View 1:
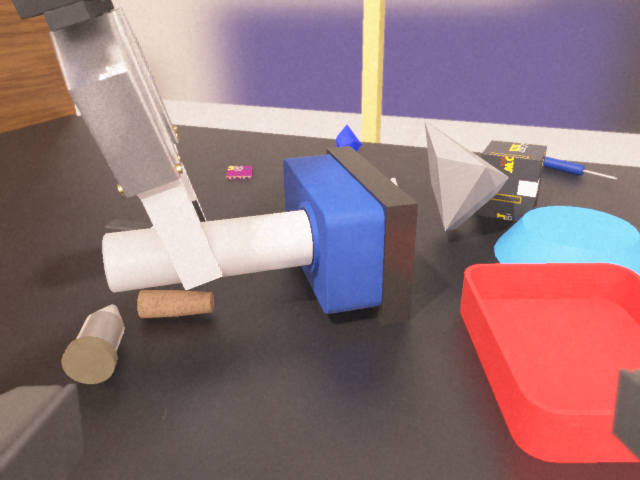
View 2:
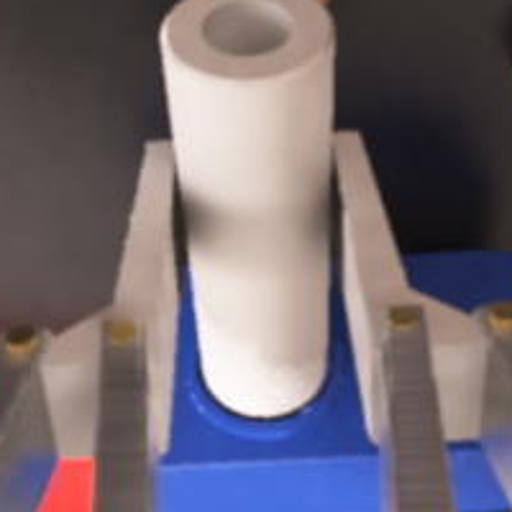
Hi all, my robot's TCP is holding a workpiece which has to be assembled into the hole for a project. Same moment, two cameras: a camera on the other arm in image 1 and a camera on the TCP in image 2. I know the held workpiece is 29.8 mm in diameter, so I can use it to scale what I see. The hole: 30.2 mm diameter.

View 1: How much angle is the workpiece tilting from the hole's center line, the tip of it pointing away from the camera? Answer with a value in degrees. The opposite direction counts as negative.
0
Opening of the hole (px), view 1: [306, 237]
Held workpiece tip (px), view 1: [305, 237]
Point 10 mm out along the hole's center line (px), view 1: [288, 239]
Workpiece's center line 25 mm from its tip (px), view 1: [260, 243]
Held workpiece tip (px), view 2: [265, 360]
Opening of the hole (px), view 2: [265, 360]
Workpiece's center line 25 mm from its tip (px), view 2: [261, 297]
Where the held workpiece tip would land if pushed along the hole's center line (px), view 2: [265, 360]
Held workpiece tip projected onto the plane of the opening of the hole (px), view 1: [306, 237]
